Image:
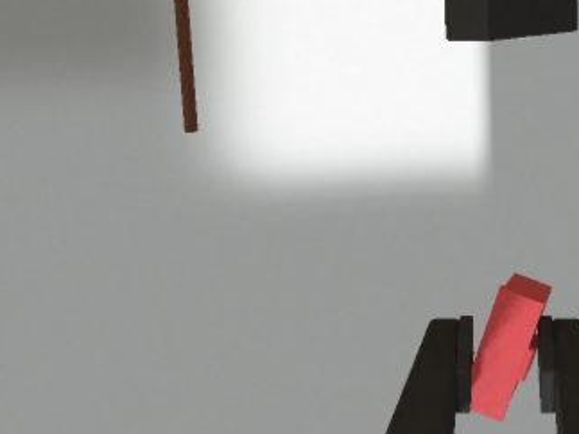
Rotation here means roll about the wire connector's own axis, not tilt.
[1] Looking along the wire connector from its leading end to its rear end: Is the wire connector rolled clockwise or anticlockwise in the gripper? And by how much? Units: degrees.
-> 19 deg anticlockwise
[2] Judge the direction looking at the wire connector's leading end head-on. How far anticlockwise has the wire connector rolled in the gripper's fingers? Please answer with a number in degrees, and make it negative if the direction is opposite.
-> 19
